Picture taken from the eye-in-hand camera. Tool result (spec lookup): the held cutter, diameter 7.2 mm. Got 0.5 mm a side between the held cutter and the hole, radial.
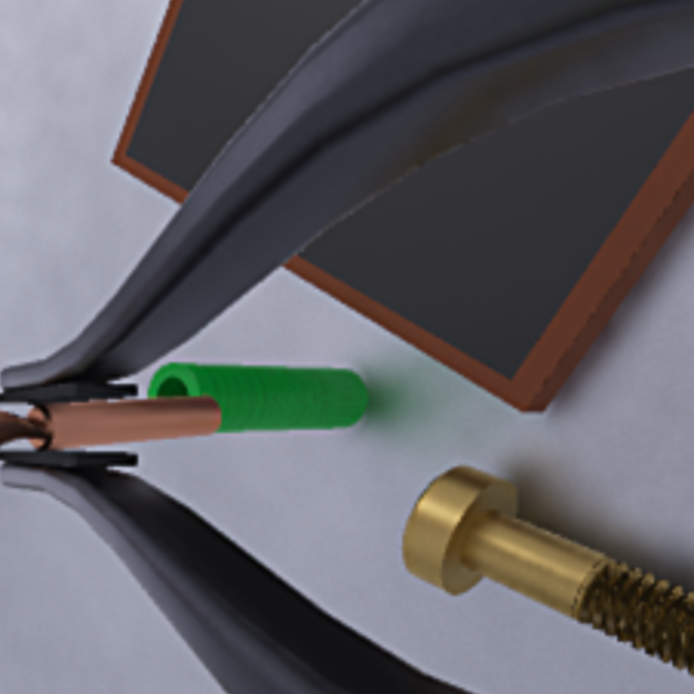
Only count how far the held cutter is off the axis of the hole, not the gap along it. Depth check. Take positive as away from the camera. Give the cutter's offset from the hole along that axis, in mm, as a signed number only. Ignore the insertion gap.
-9
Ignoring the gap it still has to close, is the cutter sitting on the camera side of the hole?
Yes
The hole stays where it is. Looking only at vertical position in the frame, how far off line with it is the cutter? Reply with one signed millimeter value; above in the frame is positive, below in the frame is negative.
-3 mm
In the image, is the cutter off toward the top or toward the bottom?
Bottom
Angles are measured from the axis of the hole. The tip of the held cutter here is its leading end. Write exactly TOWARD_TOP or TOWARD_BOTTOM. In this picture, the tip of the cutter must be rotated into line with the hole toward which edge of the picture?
TOWARD_BOTTOM
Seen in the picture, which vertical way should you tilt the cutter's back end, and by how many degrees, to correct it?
Up, 2.3°
